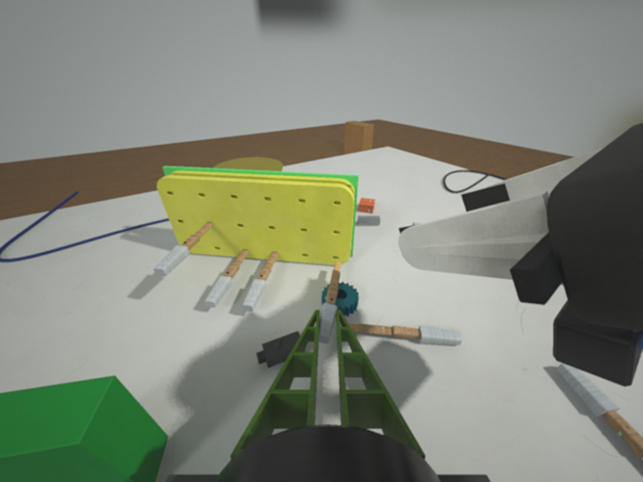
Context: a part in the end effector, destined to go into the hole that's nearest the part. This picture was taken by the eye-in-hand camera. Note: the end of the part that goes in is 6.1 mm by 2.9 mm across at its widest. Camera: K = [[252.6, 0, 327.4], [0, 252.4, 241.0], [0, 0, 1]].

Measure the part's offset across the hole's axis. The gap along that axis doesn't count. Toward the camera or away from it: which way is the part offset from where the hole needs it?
Toward

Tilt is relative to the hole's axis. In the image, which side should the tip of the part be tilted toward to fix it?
Left

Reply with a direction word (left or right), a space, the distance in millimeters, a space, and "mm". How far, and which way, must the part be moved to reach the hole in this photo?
left 3 mm

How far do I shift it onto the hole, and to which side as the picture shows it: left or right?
3 mm to the left

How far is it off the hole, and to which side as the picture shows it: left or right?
3 mm to the right
